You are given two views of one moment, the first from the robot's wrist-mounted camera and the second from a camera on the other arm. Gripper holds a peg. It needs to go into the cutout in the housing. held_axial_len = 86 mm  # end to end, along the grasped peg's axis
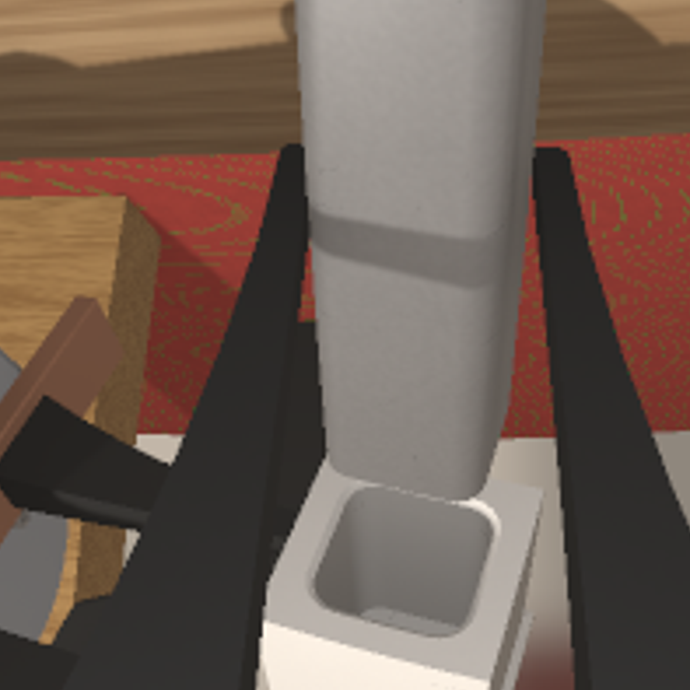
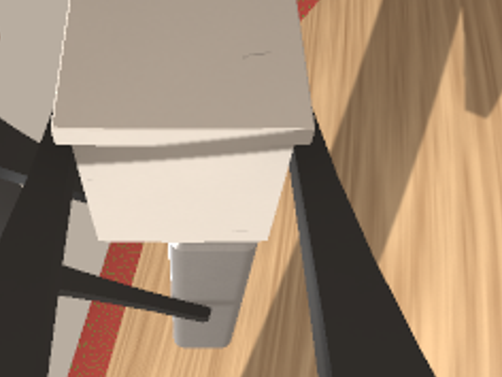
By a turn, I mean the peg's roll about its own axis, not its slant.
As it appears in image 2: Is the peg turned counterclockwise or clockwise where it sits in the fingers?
Counterclockwise
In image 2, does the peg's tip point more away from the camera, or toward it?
Toward
